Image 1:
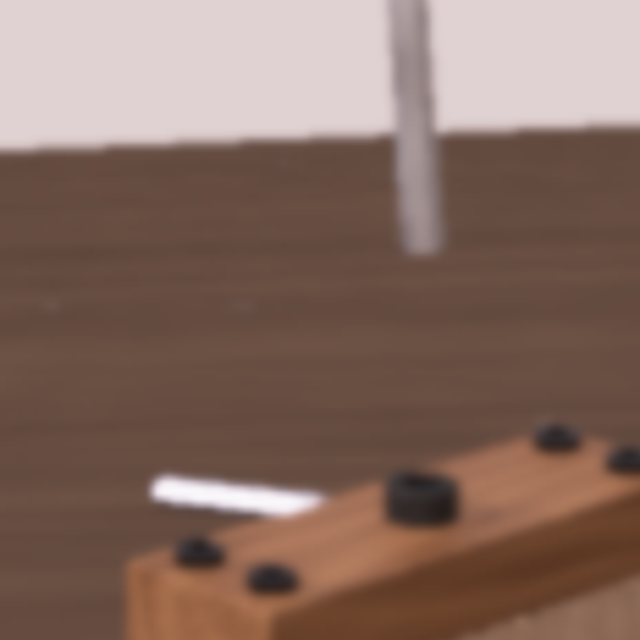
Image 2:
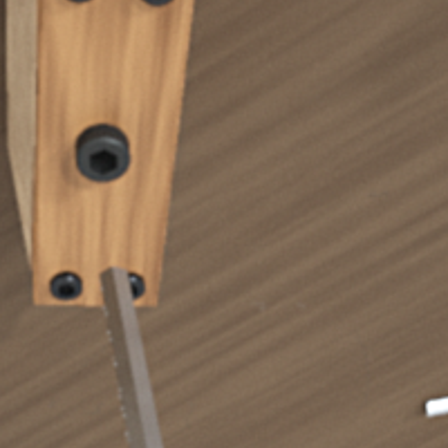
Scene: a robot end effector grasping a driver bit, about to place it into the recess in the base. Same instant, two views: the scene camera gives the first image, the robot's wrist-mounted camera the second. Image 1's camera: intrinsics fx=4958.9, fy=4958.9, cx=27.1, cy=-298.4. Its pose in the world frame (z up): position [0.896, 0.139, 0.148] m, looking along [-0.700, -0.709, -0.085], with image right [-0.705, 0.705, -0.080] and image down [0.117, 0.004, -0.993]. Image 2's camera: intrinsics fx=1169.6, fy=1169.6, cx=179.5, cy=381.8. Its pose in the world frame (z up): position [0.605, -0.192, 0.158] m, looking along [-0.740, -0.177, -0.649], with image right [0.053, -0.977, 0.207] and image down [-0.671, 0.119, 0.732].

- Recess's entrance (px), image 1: x=422, y=481
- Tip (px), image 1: x=423, y=251
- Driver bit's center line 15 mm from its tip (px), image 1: x=415, y=117
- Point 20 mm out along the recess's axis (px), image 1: x=423, y=306
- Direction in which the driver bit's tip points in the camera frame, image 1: [0.07, 0.99, 0.15]
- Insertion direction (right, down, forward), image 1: [0.00, 0.99, 0.17]
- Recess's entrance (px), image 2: x=103, y=162
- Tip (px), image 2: x=113, y=276
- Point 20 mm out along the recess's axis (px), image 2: x=110, y=247
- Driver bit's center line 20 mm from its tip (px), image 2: x=132, y=378
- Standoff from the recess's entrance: 26.2 mm
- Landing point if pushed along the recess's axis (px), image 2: x=103, y=161
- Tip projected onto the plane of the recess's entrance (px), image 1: x=421, y=481

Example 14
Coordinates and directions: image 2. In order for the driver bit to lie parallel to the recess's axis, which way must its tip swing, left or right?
Right

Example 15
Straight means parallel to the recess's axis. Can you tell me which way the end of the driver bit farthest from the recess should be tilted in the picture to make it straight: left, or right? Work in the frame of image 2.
Left

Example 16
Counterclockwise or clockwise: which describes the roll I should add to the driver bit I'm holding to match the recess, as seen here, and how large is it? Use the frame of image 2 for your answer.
Clockwise, 9°.

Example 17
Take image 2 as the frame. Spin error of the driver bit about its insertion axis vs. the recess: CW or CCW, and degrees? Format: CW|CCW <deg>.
CCW 9

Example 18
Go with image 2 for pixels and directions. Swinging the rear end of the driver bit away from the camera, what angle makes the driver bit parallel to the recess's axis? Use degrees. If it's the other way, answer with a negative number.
2
